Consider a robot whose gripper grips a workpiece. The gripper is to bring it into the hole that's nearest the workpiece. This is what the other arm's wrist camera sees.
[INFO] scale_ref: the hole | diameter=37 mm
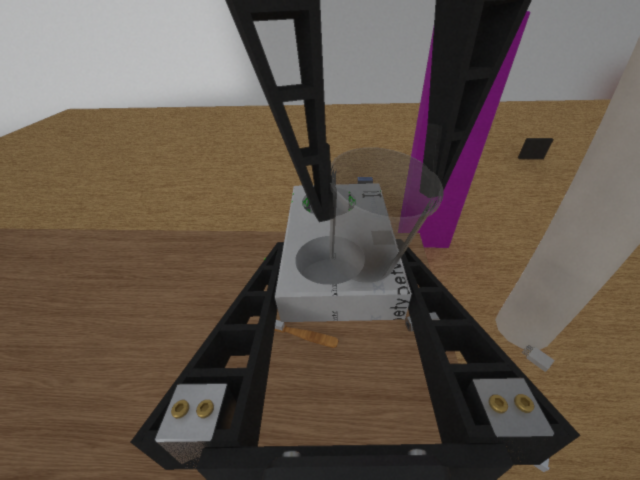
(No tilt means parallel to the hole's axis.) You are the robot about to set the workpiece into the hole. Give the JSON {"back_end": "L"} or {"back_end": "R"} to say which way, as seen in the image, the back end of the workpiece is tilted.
{"back_end": "R"}
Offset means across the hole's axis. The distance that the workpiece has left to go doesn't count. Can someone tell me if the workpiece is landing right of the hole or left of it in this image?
It's landing right of it.
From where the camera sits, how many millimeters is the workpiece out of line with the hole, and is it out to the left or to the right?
17.0 mm, to the right
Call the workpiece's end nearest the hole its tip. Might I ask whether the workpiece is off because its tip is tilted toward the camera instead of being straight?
No
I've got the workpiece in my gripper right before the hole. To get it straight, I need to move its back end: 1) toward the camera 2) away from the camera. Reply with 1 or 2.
2
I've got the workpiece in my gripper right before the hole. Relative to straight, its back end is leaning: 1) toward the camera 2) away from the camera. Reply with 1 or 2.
1
